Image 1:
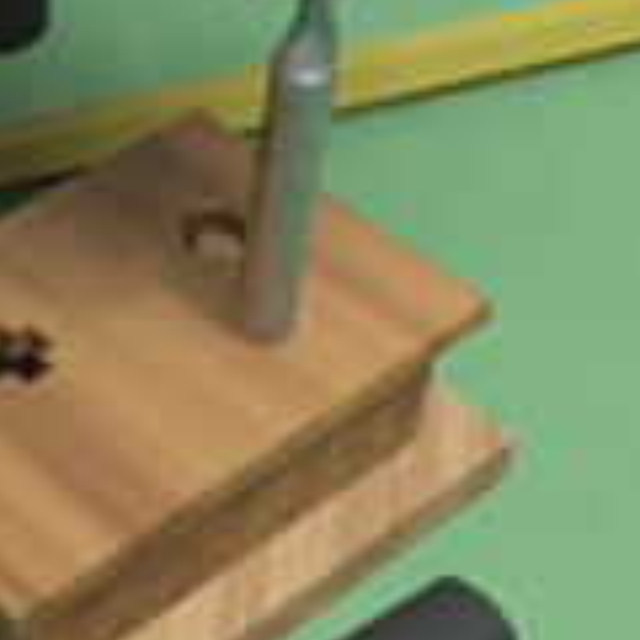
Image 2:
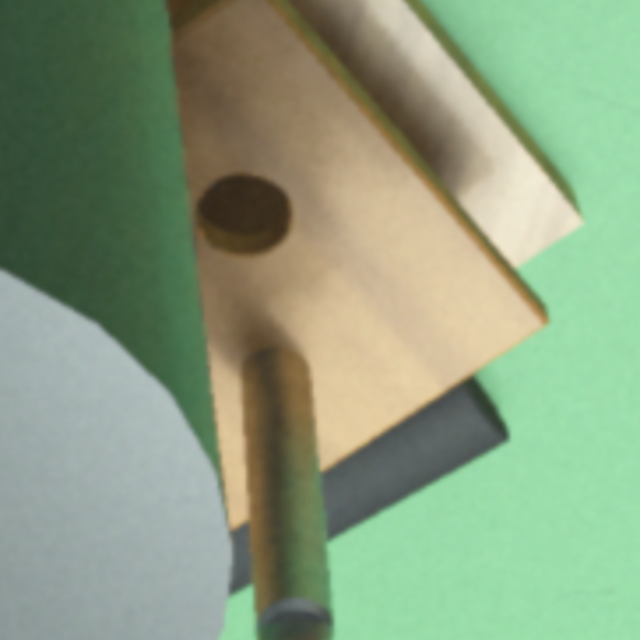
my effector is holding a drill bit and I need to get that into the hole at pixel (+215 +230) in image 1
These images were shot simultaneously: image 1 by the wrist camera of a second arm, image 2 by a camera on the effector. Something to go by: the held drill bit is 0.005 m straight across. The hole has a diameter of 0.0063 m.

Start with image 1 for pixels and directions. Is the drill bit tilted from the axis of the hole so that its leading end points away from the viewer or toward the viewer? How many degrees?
3.0 degrees away
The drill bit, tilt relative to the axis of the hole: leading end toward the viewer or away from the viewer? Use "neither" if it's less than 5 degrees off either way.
neither
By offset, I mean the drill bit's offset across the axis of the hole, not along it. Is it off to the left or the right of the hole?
right
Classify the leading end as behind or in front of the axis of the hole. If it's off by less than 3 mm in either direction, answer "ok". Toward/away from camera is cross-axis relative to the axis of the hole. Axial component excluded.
In front
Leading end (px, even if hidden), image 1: (263, 328)
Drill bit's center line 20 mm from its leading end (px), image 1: (292, 144)
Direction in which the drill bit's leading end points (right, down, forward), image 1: [0.02, 0.72, 0.70]
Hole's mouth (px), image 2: (244, 216)
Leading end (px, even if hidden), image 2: (275, 371)
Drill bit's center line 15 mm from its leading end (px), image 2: (285, 500)
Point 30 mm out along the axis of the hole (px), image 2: (269, 463)
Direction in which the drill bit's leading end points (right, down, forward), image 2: [-0.22, -0.66, 0.72]
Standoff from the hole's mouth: 0.3 mm
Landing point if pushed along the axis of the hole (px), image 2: (275, 369)
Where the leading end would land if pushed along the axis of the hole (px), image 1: (262, 330)
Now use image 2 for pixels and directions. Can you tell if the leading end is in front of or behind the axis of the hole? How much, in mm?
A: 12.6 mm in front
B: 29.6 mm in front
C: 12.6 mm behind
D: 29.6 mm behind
C
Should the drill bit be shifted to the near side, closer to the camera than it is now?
Yes
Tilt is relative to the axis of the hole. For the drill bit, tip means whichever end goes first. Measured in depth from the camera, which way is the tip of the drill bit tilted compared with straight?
Toward the camera
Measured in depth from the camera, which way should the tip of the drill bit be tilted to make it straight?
Away from the camera
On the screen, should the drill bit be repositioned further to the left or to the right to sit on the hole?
It should be repositioned further to the left.
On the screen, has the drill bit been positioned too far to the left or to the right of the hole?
It has been positioned too far to the right.
